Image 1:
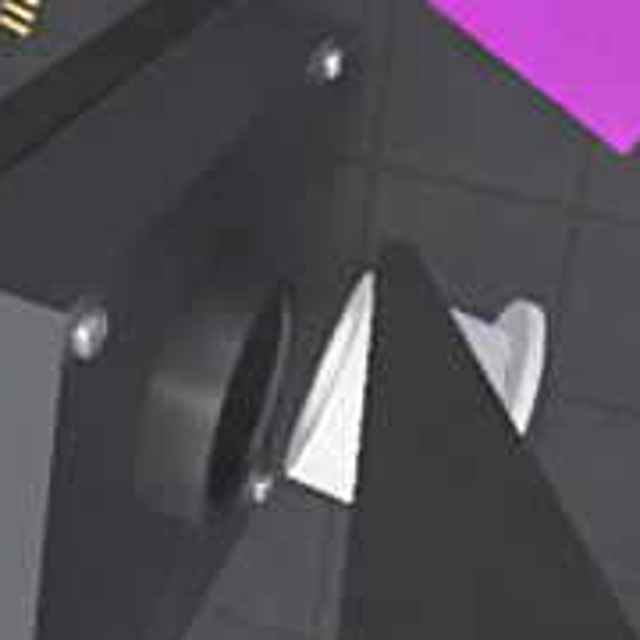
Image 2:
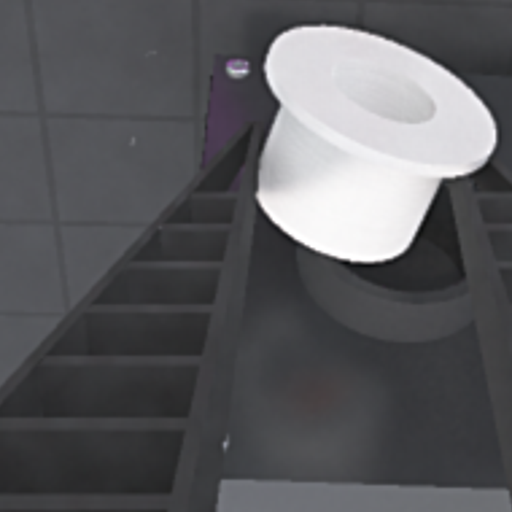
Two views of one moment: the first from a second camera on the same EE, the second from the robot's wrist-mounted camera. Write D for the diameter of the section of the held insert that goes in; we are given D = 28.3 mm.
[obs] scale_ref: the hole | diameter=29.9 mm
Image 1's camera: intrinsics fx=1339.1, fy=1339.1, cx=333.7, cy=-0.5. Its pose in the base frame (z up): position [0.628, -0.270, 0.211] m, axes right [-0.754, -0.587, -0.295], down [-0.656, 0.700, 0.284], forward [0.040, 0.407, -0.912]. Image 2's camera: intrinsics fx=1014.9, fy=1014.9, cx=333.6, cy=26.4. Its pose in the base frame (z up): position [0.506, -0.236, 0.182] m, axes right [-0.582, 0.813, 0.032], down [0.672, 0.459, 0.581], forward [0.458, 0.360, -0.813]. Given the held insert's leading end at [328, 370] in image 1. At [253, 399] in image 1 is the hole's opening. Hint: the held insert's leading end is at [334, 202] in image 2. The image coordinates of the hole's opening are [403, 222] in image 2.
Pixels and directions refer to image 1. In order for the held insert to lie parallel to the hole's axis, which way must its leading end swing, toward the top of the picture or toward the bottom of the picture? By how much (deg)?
5.7 degrees down
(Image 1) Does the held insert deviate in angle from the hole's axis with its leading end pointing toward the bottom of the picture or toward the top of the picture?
Up
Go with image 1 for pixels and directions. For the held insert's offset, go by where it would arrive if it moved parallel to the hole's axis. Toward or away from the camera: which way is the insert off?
Toward the camera
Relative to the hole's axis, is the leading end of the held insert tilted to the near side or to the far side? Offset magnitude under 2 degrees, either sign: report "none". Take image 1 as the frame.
Near side
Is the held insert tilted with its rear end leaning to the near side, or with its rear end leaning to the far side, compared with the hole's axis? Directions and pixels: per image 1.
Far side
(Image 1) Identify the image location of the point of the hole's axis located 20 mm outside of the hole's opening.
[383, 442]
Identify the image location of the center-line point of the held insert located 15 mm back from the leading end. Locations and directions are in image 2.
[366, 129]
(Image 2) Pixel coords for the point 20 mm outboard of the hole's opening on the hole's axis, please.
[421, 140]
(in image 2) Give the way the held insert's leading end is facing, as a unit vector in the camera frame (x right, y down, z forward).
[-0.35, 0.85, 0.40]
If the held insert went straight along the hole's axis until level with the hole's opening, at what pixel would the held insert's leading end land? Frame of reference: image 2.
[326, 250]
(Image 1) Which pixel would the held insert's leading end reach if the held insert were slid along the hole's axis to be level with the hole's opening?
[247, 344]
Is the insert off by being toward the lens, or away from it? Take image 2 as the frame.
Toward the lens, 10.5 mm.
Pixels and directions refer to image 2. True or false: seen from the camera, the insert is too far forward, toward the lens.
True
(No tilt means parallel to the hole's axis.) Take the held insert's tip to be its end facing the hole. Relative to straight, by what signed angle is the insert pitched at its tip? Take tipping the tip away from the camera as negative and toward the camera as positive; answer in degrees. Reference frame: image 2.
+11.7°
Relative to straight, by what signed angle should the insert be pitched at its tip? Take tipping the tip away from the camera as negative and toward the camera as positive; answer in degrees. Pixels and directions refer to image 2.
-11.7°
